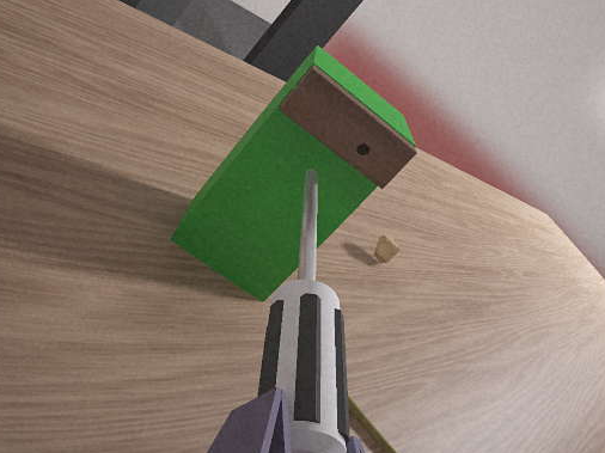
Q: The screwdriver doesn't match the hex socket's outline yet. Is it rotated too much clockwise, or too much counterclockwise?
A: It's rotated too much clockwise.
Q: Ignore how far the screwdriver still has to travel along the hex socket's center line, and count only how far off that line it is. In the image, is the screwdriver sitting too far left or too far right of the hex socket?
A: Left
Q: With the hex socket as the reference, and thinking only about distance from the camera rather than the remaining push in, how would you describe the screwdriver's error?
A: Further from the camera than the target
